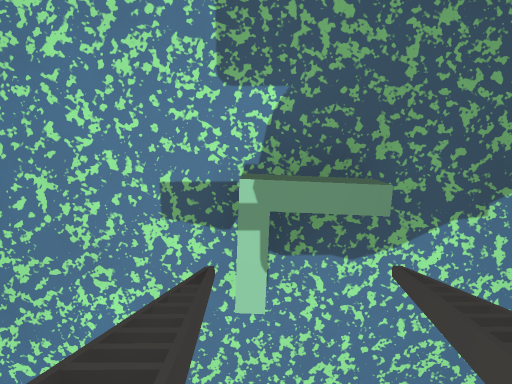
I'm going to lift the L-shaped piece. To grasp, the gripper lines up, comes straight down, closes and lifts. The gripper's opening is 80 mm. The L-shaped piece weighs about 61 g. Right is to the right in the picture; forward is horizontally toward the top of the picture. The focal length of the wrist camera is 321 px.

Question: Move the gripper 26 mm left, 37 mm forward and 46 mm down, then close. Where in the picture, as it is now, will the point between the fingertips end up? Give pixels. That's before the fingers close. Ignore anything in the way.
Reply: (249, 178)

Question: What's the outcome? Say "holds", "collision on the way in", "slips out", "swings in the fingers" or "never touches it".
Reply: collision on the way in
